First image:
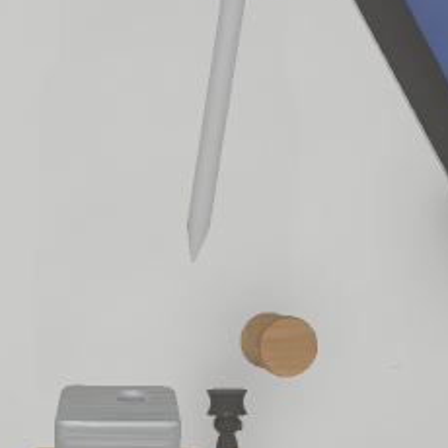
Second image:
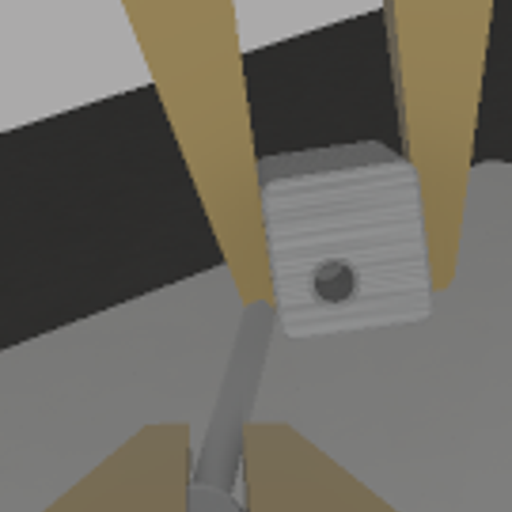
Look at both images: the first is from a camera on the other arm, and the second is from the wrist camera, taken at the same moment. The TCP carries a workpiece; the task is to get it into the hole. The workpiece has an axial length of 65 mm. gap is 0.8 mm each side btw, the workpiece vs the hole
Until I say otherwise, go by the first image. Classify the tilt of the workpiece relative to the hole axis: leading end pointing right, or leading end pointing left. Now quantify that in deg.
Left, 7 degrees
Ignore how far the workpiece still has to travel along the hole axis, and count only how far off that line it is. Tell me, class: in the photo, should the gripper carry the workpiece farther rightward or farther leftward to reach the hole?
It should carry it farther leftward.
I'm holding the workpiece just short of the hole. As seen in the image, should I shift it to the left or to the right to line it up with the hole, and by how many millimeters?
To the left, 10 mm
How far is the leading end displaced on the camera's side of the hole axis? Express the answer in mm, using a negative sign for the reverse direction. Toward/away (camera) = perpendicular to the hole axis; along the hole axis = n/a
+2
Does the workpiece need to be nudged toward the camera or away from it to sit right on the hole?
Away from it
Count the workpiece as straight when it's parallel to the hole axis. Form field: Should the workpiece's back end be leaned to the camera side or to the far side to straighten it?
The back end should be leaned 8° to the camera side.
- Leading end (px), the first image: [192, 261]
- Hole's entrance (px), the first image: [131, 396]
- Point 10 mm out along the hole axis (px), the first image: [132, 341]
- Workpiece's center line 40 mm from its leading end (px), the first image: [231, 8]
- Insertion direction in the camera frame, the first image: [-0.01, 0.95, 0.32]
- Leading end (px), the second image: [263, 301]
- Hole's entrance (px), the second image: [334, 283]
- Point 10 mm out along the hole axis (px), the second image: [339, 294]
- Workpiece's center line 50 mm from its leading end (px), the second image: [218, 463]
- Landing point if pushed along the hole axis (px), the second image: [258, 273]
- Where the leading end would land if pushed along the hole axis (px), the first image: [187, 401]
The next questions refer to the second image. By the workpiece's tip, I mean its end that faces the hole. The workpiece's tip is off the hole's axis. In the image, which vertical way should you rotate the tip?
Down
